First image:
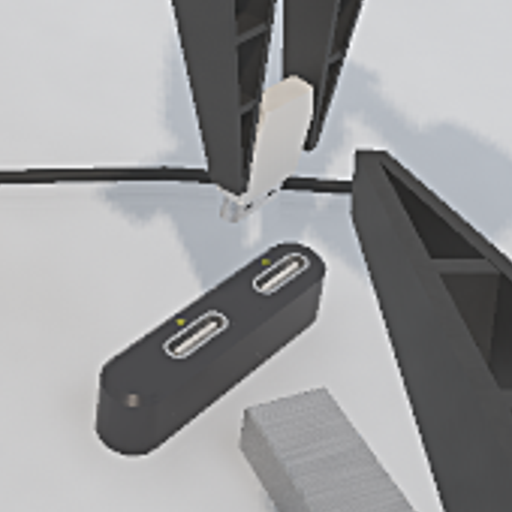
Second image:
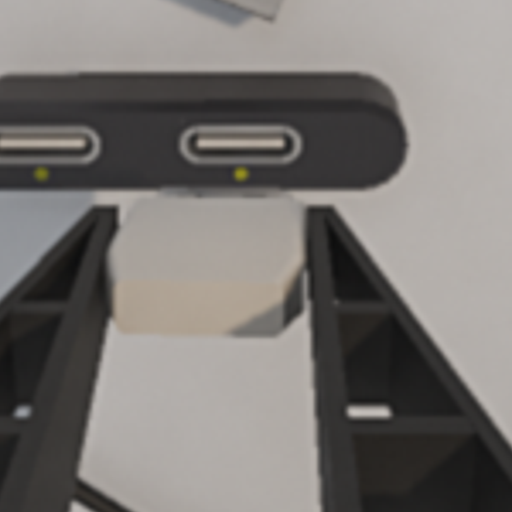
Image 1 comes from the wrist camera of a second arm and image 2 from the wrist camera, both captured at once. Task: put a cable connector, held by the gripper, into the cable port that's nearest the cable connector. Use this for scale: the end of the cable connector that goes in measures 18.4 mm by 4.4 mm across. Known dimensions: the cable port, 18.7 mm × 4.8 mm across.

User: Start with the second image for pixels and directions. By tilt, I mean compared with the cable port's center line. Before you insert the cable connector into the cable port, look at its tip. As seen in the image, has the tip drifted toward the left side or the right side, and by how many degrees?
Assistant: The right side, 2 degrees
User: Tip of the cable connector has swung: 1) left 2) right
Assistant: 2
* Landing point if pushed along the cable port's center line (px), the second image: [238, 92]
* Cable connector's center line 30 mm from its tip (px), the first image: [280, 95]
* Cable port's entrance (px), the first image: [196, 334]
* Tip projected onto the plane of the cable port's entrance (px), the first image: [226, 355]
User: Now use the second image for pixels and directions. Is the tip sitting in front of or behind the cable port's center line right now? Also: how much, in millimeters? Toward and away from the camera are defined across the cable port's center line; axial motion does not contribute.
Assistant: In front, 9.1 mm
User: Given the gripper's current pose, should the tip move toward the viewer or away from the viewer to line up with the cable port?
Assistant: Away
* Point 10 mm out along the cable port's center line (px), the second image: [238, 167]
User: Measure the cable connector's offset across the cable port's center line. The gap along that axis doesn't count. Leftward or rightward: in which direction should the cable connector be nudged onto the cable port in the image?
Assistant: Rightward
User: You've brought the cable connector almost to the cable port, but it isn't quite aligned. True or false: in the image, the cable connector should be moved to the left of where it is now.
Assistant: False
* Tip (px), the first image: [249, 205]
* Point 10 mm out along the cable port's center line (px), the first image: [200, 302]
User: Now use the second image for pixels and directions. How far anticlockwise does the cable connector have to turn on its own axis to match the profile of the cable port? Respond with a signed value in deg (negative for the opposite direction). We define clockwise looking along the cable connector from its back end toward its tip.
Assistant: 1
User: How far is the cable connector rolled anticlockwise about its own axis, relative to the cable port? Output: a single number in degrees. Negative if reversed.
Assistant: -1
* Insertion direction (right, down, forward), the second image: [0.02, -0.26, 0.97]
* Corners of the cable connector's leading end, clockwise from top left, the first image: [216, 214], [266, 185], [281, 195], [231, 226]
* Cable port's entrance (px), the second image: [240, 144]
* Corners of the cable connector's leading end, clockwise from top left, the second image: [153, 187], [295, 189], [295, 223], [153, 220]
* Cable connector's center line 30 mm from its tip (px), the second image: [199, 307]
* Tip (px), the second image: [224, 205]
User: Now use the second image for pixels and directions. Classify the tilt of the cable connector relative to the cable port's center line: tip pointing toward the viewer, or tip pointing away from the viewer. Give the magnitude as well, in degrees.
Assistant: Away, 5°
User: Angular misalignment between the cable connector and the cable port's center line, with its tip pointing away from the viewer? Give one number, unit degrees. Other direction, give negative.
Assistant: 5
